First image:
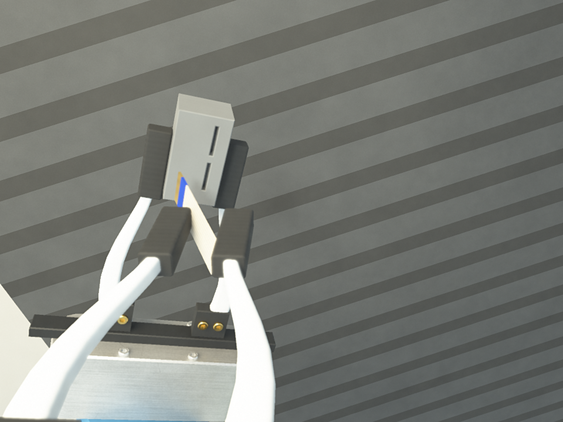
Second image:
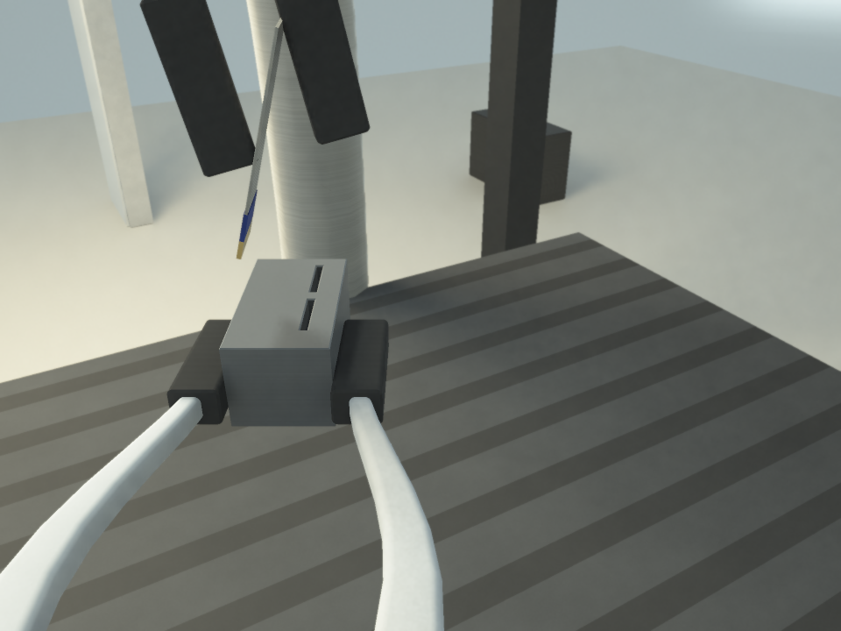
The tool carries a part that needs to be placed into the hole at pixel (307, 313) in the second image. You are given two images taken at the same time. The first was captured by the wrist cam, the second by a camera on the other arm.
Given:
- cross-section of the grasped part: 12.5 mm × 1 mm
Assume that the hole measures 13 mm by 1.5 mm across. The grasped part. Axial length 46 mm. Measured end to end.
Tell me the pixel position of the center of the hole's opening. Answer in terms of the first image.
(206, 177)
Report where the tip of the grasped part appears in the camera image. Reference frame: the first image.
(177, 185)
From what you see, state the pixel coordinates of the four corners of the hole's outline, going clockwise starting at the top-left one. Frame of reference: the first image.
(207, 163), (211, 163), (205, 190), (201, 190)
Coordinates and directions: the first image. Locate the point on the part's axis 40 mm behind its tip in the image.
(209, 248)
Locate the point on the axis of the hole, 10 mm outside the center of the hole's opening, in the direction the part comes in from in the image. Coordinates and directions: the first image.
(207, 188)
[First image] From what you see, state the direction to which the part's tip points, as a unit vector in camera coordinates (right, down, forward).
[-0.41, -0.55, 0.72]
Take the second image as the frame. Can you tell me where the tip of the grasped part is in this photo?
(243, 244)
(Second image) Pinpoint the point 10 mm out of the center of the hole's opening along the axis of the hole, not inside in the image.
(303, 272)
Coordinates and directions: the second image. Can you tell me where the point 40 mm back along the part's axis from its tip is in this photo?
(275, 52)
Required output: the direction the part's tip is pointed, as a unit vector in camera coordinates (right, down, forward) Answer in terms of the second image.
[-0.27, 0.82, 0.51]
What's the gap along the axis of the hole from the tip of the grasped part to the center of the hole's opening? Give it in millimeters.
15 mm
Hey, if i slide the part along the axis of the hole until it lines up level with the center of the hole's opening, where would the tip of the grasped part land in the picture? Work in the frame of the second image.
(252, 309)
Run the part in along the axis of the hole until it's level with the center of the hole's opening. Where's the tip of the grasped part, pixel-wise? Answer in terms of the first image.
(177, 168)
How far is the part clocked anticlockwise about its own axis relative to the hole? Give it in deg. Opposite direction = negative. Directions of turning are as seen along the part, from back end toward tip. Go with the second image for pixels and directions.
+3
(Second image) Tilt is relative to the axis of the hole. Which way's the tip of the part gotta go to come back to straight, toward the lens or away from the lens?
Toward
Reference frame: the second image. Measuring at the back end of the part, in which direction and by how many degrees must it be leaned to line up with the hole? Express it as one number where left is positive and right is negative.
+15°
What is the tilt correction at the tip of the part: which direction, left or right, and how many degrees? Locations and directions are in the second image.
Right, 15°
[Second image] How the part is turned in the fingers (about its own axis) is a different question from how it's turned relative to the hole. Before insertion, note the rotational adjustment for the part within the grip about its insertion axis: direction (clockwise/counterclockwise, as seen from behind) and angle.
Counterclockwise, 14°
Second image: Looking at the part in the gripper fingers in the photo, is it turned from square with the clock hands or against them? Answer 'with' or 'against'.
with
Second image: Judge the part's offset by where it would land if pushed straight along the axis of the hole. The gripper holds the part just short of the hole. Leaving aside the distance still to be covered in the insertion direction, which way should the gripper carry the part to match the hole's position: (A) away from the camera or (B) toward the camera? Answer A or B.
B
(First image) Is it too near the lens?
Yes
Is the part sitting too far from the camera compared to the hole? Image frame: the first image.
No
